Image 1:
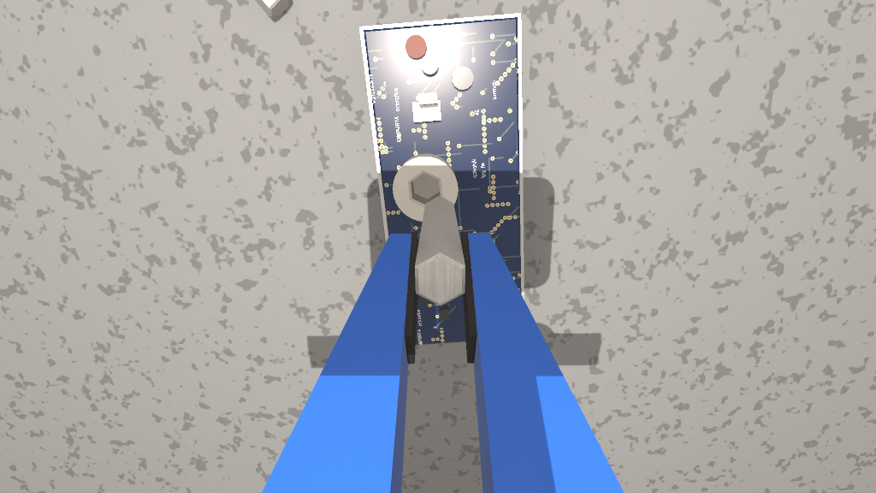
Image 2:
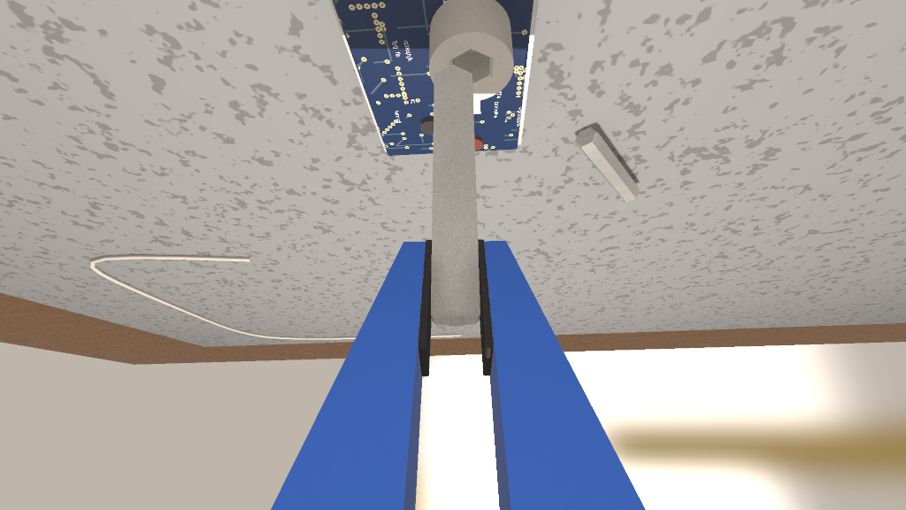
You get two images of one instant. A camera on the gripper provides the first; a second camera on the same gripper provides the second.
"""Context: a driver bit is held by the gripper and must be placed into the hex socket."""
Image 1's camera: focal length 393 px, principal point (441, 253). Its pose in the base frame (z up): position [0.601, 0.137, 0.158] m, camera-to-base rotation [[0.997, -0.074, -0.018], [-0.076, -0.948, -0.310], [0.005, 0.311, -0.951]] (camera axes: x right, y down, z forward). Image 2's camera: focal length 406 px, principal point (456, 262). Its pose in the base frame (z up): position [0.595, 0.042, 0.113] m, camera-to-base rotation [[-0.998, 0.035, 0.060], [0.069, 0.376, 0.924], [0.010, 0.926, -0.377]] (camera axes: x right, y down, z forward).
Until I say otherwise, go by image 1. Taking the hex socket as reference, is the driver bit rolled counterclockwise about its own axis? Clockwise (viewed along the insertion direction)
no
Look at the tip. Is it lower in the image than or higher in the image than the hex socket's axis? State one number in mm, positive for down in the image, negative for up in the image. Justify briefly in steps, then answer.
Tip at (439, 211), hex socket at (425, 189)
Gap along the axis ≈ 8.8 mm
Pushed straight in, it lands at (439, 205)
Its miss has a component of 15.8 px down in the image
Scale that way ≈ 3.07 px/mm
Offset = 15.8 / 3.07 = 5.1 mm
So: 5.1
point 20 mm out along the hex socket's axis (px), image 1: (423, 201)
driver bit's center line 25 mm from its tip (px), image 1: (439, 232)
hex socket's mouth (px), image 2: (471, 70)
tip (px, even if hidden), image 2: (453, 80)
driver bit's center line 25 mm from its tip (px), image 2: (454, 172)
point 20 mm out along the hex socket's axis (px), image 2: (473, 135)
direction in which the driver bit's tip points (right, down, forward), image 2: [-0.01, -0.93, 0.38]
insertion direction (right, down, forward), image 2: [-0.01, -0.93, 0.38]
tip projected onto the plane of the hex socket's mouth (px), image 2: (453, 52)
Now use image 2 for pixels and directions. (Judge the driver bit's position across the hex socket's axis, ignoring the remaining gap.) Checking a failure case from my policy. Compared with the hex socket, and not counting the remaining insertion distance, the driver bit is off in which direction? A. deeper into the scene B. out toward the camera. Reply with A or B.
B
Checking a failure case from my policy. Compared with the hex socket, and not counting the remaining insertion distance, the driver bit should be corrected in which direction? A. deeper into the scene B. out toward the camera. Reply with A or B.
A
